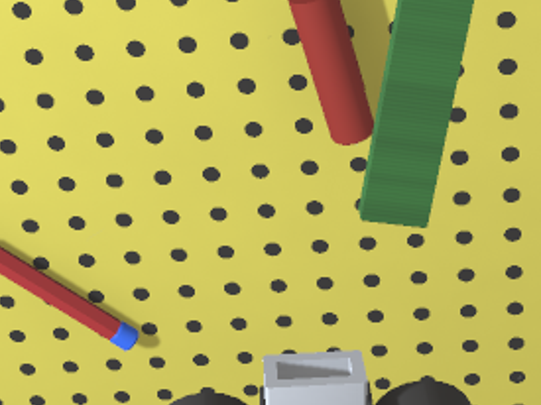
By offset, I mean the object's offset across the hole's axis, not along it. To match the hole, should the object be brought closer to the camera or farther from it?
Closer
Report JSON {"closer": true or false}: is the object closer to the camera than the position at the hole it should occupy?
{"closer": false}
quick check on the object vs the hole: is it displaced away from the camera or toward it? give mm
away from the camera, 2 mm
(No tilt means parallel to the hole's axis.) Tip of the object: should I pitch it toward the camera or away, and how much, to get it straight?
Away, 2°
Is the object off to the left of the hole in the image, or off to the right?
It's off to the right.
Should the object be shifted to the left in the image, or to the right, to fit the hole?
It should be shifted to the left.
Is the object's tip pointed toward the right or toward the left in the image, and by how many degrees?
Toward the left, 10°
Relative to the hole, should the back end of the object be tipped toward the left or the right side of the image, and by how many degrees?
Toward the left side, 10 degrees
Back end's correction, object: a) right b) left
b
